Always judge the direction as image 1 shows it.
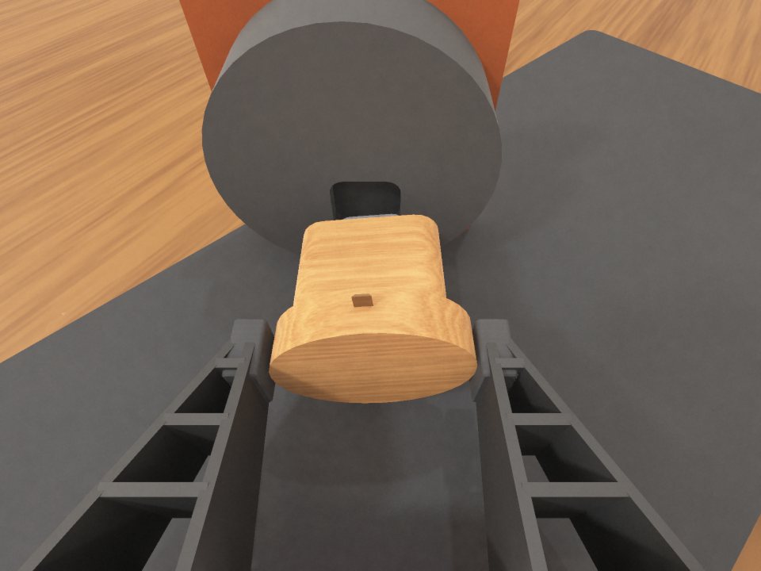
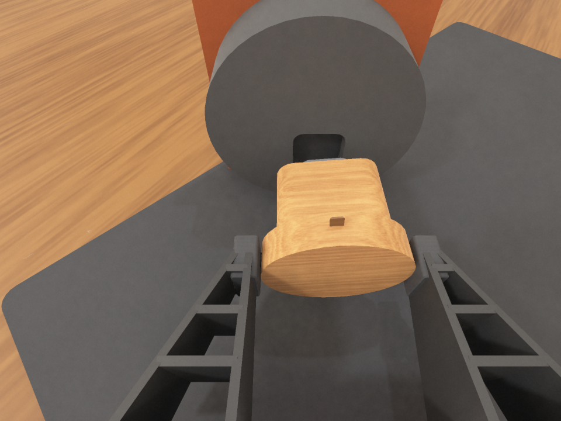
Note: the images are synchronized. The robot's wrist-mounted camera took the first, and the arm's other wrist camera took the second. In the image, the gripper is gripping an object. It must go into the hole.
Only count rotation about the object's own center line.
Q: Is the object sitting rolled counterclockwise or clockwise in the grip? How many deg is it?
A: Counterclockwise, 5°

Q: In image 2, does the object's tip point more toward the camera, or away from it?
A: Away
